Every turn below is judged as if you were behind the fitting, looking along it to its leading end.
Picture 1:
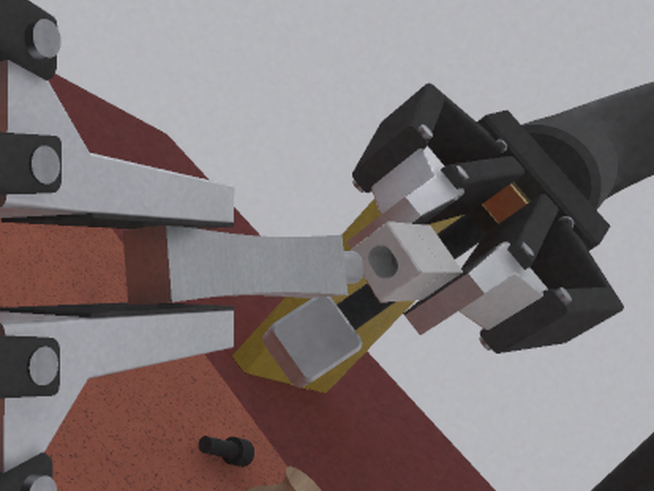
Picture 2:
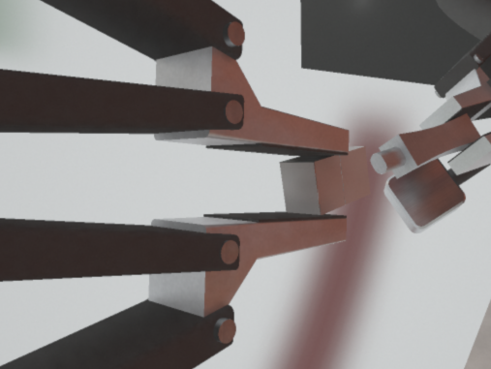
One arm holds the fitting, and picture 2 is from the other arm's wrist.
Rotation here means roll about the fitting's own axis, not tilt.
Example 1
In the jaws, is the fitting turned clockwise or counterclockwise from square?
Counterclockwise
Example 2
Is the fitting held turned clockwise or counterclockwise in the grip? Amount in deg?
Counterclockwise, 6 degrees
